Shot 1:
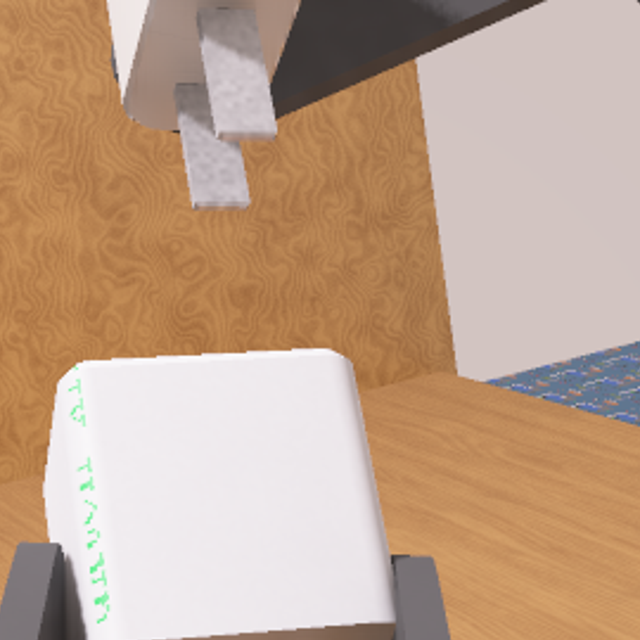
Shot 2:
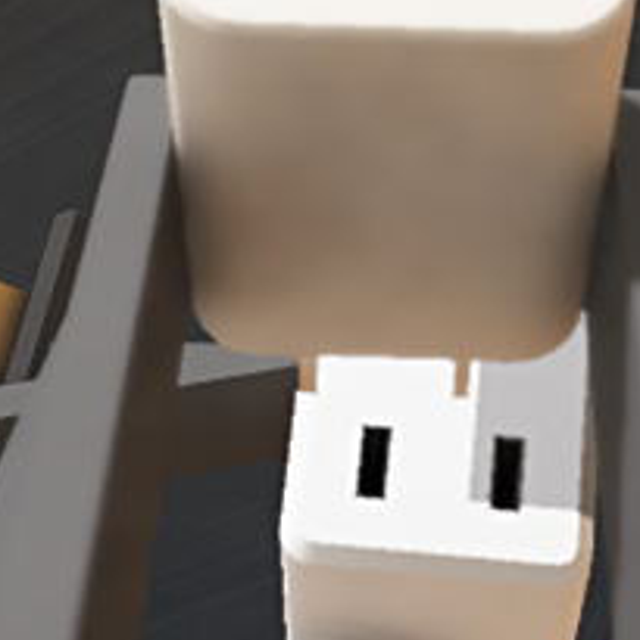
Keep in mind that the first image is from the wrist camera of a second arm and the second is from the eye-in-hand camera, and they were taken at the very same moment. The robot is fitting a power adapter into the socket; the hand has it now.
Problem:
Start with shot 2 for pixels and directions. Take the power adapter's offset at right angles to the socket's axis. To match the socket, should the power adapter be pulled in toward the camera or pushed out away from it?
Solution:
Pushed out
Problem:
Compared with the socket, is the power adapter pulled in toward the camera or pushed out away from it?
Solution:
Pulled in
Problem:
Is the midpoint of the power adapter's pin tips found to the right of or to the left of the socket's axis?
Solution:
left
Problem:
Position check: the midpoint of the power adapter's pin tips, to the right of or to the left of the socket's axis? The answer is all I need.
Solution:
left
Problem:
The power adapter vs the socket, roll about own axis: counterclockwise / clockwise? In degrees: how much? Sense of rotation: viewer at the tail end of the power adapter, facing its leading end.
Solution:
4 deg counterclockwise
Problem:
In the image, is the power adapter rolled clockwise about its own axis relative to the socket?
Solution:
no
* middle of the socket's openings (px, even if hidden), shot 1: (232, 414)
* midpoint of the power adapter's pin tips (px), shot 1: (234, 174)
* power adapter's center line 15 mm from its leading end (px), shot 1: (214, 62)
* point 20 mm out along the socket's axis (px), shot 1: (205, 252)
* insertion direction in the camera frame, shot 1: [0.14, 0.91, -0.38]
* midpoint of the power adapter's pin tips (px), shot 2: (385, 366)
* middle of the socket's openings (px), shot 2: (440, 467)
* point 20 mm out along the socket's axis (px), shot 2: (448, 371)
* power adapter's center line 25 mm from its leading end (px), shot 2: (390, 216)
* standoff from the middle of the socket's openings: 26.4 mm
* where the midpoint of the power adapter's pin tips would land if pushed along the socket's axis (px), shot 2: (381, 494)
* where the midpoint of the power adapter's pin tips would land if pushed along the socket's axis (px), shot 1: (272, 387)
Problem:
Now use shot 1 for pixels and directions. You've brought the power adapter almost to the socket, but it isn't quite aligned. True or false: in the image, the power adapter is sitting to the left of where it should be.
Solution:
False
